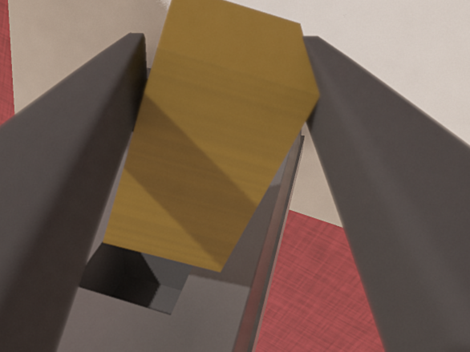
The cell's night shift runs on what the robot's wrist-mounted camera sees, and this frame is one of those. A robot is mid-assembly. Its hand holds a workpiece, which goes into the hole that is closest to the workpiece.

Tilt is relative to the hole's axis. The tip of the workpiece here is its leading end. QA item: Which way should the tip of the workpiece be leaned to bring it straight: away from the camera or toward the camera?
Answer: The tip should be leaned 11° toward the camera.

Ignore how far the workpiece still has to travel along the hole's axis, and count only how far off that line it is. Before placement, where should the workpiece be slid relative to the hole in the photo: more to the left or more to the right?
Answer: It should be slid more to the left.

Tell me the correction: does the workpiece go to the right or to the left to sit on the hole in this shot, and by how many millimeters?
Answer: To the left, 10.3 millimeters

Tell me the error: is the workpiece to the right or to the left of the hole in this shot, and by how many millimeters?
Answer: To the right, 10.3 millimeters

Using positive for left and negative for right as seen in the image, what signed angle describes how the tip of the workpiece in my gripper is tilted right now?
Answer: 15°

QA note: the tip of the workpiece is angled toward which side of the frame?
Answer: Left

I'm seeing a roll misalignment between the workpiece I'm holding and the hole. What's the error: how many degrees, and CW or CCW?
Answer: 16° CCW

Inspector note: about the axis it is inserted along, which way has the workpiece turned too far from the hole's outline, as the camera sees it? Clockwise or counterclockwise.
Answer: counterclockwise

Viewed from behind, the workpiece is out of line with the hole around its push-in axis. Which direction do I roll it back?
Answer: Clockwise

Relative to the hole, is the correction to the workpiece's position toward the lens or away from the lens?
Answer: Away from the lens

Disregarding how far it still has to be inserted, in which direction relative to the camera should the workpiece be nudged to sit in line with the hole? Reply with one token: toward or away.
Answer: away

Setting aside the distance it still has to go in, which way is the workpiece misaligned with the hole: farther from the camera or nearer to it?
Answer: Nearer
